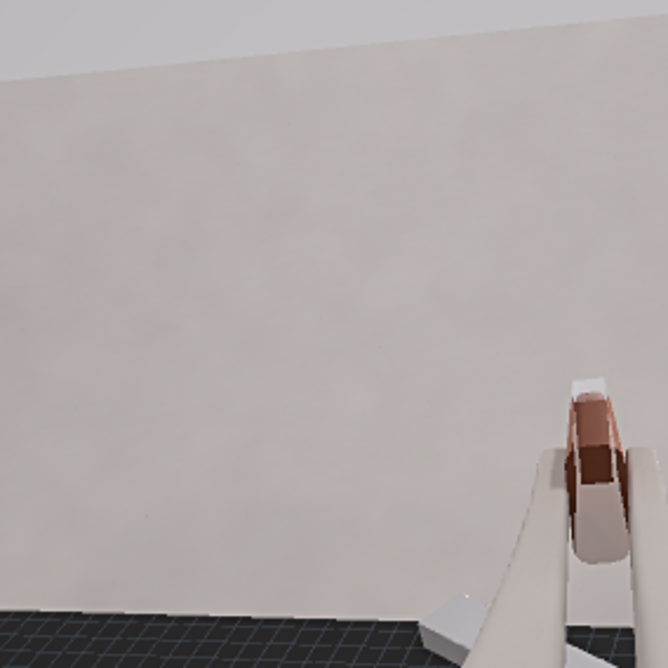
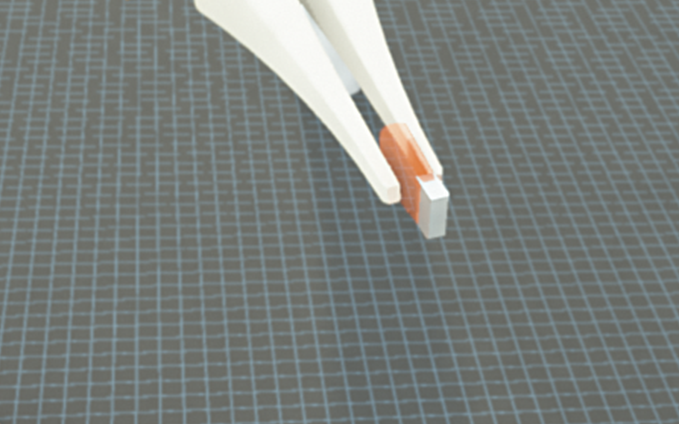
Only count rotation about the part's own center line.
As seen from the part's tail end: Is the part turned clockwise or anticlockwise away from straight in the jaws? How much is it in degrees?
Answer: 4.0 degrees anticlockwise
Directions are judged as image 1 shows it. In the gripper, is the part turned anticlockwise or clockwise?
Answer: anticlockwise
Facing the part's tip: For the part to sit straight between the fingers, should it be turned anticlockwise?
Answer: yes
